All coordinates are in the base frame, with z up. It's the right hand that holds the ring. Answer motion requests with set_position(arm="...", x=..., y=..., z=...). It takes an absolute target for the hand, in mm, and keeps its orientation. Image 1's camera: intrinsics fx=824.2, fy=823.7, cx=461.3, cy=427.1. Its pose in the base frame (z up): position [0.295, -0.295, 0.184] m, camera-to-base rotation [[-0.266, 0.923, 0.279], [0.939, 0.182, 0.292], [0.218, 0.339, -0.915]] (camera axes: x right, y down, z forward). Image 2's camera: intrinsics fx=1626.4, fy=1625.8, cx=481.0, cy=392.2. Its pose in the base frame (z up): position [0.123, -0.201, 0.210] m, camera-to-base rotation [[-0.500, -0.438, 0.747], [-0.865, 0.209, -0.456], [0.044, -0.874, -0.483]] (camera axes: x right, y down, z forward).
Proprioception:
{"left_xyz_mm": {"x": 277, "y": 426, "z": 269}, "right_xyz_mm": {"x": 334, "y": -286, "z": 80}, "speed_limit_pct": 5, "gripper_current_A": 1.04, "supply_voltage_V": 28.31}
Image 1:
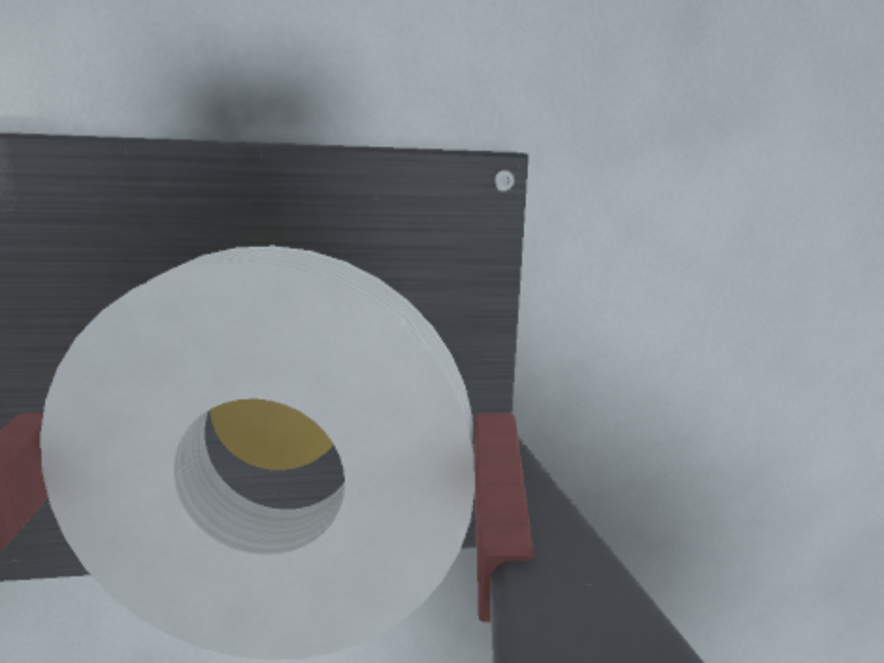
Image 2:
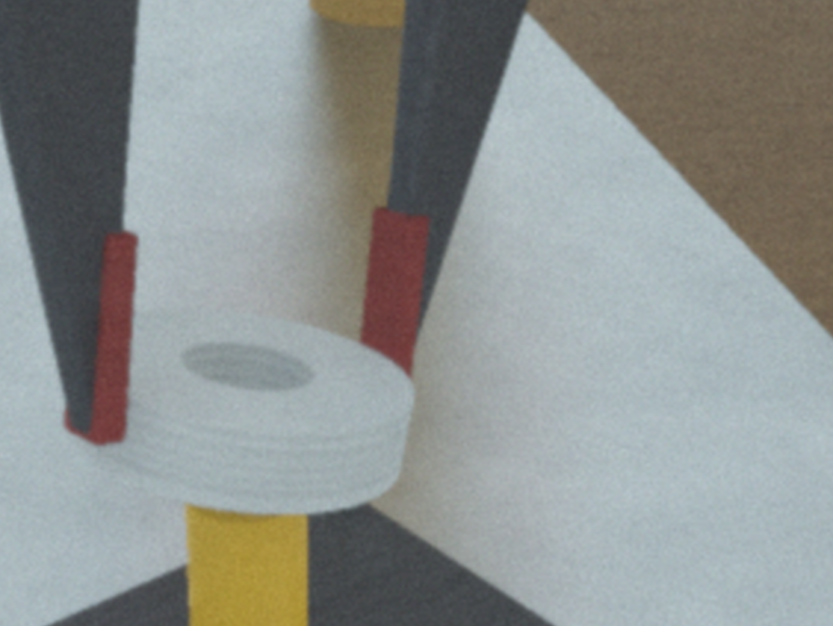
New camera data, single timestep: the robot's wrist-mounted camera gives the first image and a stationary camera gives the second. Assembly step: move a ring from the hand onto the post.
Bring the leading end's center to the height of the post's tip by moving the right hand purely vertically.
set_position(arm="right", x=334, y=-286, z=72)
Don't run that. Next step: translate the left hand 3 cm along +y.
set_position(arm="left", x=277, y=456, z=269)
